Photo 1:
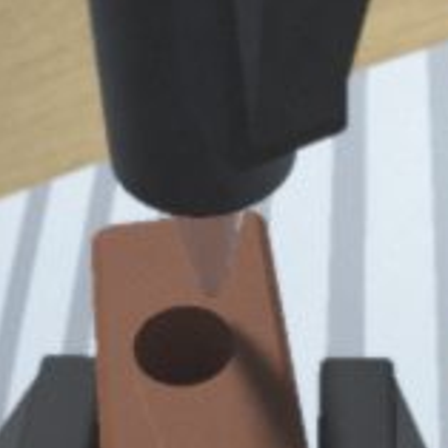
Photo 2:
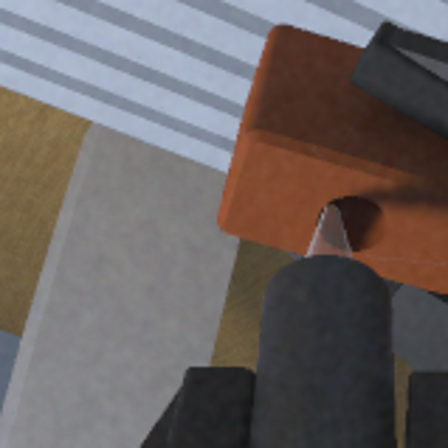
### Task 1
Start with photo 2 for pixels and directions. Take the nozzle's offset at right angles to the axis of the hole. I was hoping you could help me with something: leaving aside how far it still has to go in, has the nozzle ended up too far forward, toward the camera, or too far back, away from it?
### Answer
forward
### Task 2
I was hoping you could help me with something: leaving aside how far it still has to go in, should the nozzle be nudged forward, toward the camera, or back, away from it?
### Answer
back
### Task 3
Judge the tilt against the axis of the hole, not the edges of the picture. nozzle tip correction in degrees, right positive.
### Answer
2
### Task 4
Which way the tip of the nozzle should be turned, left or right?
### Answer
It should be turned to the right.
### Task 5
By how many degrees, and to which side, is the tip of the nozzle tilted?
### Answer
2° to the left
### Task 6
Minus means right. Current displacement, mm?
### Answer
3.2 mm
